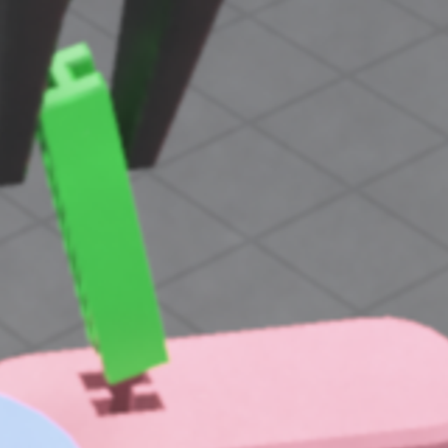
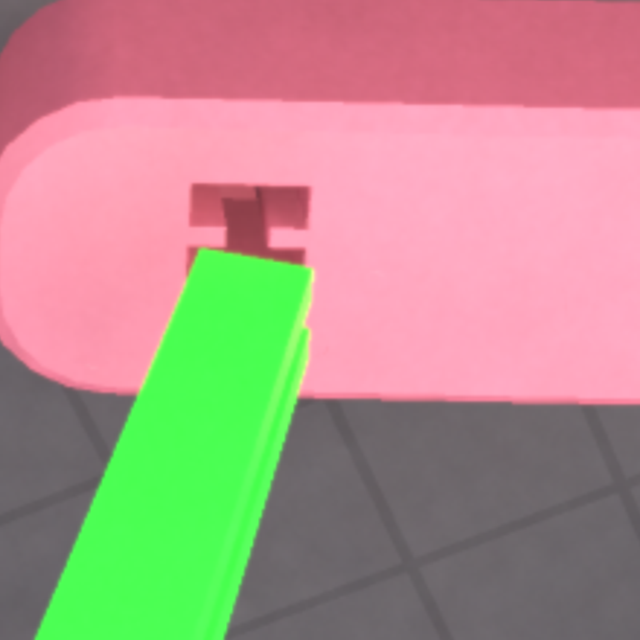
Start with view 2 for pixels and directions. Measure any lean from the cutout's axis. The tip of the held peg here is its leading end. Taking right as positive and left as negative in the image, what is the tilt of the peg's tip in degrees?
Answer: 19°
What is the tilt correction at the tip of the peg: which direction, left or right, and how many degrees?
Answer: Left, 19°
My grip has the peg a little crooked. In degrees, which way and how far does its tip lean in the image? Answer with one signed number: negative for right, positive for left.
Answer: -19°
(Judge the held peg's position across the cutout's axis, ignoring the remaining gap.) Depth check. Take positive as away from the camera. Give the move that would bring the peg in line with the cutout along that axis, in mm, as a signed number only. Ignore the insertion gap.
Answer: -1
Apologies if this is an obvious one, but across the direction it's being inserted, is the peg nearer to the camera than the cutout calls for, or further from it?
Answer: further
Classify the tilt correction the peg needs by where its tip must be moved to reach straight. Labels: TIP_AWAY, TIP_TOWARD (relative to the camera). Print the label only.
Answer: TIP_AWAY
